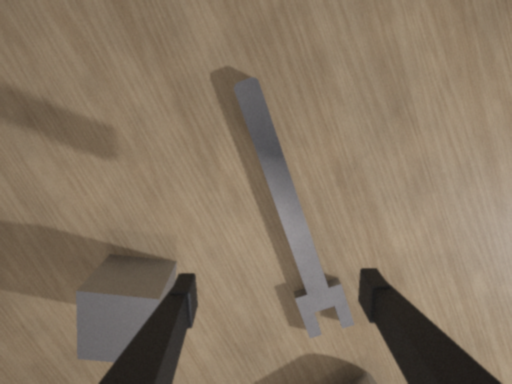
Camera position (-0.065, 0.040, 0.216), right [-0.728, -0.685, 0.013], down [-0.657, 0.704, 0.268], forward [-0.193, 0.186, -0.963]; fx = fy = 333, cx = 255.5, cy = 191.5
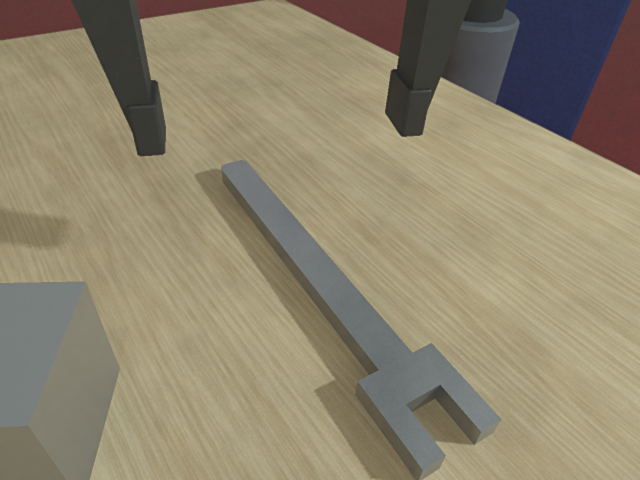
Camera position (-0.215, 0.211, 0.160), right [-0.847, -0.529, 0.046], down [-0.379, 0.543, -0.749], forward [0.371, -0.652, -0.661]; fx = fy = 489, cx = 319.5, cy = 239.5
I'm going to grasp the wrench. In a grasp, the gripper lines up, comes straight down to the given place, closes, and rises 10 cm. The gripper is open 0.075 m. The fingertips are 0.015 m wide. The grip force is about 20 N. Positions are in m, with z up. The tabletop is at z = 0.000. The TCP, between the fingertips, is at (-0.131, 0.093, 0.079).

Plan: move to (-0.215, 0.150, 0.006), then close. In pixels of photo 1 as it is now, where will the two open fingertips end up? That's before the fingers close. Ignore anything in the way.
(246, 351) and (345, 348)

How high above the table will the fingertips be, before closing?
0.006 m

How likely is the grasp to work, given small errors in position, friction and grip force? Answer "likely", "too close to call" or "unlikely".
unlikely
